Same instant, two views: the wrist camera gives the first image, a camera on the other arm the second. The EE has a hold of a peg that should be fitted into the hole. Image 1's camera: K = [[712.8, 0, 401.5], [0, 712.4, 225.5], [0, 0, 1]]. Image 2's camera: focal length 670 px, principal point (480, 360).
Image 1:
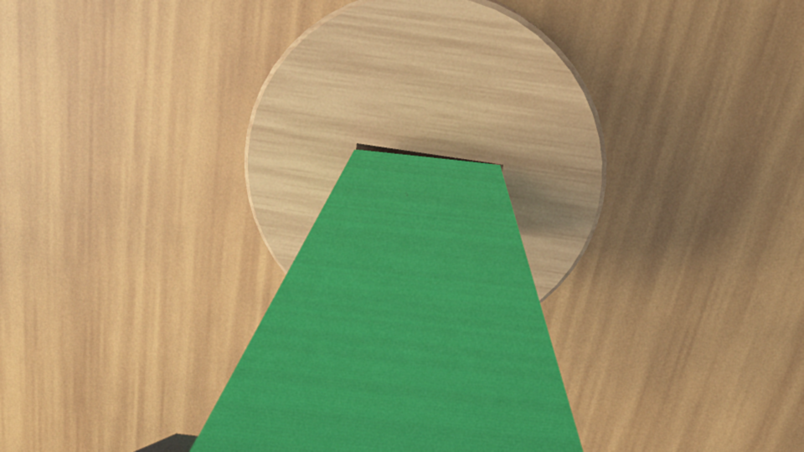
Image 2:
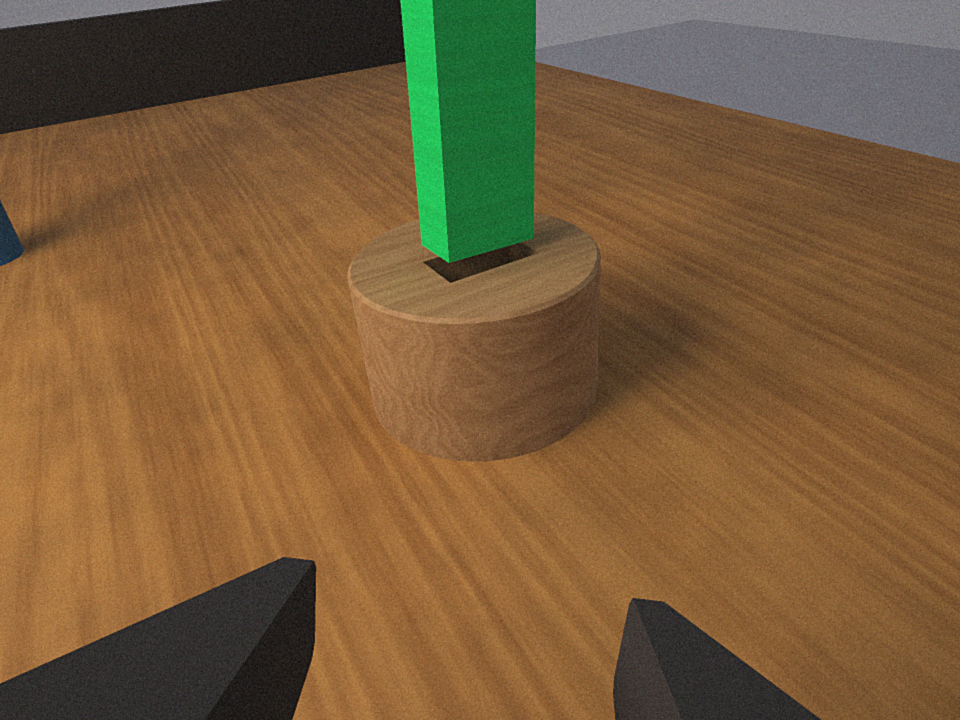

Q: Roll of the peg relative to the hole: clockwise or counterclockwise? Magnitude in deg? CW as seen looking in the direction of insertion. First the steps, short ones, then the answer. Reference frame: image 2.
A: Across its tip, its midline runs from (434, 253) to (518, 230)
Matched to the hole, that would run from (434, 253) to (519, 230)
So it's rolled about 2° counterclockwise
Final answer: counterclockwise, 2°
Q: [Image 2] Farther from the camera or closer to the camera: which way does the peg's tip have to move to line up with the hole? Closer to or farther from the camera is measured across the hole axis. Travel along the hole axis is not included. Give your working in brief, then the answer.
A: Image 2: tip at (477, 241), hole at (480, 257)
Image 1: tip at (422, 195), hole at (423, 193)
Let g be the gap along the axis, d the offset away from image 2's camera, and s the offset to the right in image 2
s ≈ -0.6 mm
In image 2 it looks 6.1 mm out along the axis: 0.9 g + 0.43 d = 6.1
In image 1 it looks 0.5 mm out along the axis: 0.29 g - 0.89 d + 0.35 s = 0.5
Solving: g = 6.2 mm, d = 1.2 mm
Final answer: closer
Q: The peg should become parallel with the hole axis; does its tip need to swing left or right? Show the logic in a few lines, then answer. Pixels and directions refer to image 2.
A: Tip at (477, 241)
50 mm back along its center line: (472, 105)
If it were straight, that would be at (466, 106)
The difference has a component of 6.1 px right
At about 2.92 px/mm, that's 6.1 / 2.92 = 2.1 mm
Its back end leans asin(2.1 / 50) = 2° that way, so its tip points left
Final answer: right
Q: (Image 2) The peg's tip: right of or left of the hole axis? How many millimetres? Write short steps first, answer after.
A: Tip at (477, 241), hole at (480, 257)
Gap along the axis ≈ 6.2 mm
Pushed straight in, it lands at (479, 256)
Its miss has a component of 1.7 px left
Scale that way ≈ 2.58 px/mm
Offset = 1.7 / 2.58 = 0.7 mm
Final answer: left, 0.7 mm
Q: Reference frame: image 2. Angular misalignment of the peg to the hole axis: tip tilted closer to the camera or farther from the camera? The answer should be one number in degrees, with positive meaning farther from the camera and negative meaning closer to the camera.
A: -1
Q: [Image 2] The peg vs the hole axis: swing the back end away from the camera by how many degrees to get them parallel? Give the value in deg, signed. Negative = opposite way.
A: -1
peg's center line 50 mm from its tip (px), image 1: (414, 268)
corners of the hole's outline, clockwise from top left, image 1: (356, 143), (503, 164), (489, 243), (348, 221)
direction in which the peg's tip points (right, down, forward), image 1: [0.06, -0.33, 0.94]
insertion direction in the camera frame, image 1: [0.11, -0.32, 0.94]
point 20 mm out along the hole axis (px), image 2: (476, 208)
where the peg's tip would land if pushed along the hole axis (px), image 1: (424, 189)
